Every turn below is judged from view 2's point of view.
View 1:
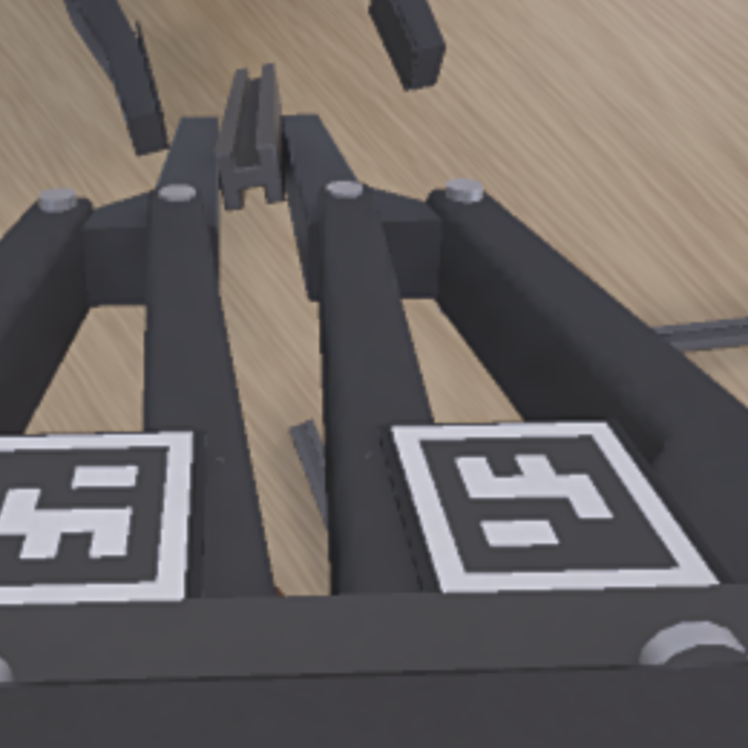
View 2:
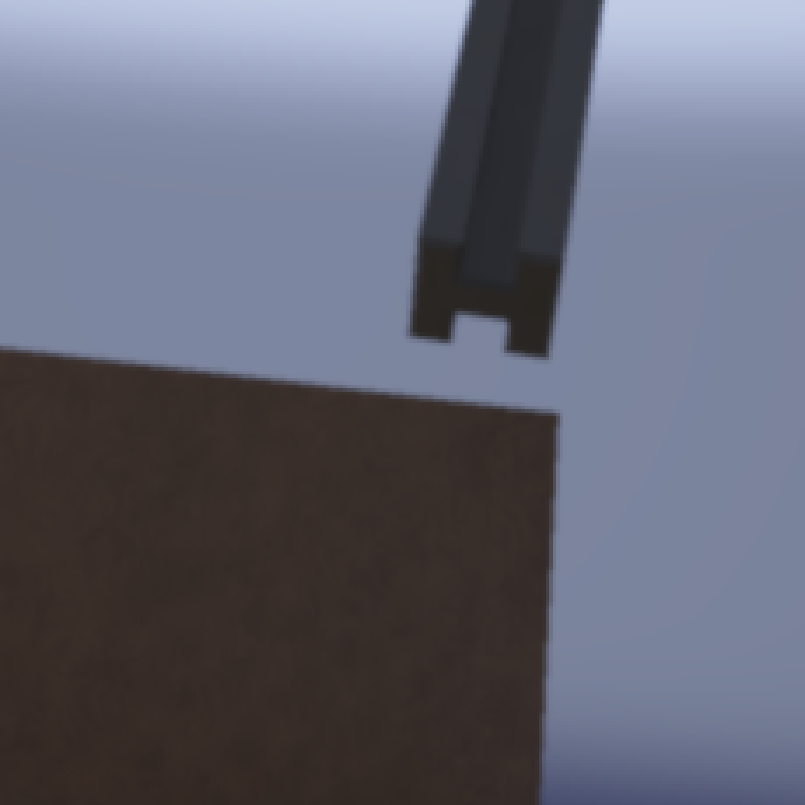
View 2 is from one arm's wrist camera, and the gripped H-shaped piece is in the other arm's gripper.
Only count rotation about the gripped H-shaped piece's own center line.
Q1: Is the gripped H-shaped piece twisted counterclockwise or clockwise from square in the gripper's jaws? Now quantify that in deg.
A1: 10° clockwise
